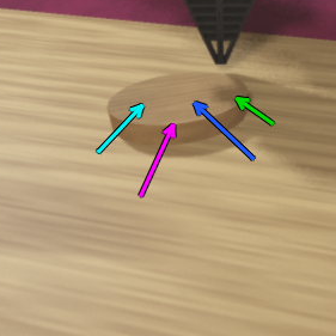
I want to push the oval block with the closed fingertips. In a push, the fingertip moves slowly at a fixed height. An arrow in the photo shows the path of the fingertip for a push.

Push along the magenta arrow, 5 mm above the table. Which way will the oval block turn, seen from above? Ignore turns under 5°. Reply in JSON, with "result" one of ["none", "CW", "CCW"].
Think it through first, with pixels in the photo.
The push goes from (141, 195) to (172, 125).
In the photo, it goes mostly up.
The center of mass is at (180, 106).
The push's line passes through the center of mass.
Pushing up, through the center of mass, slides it with almost no turn.
Answer: {"result": "none"}
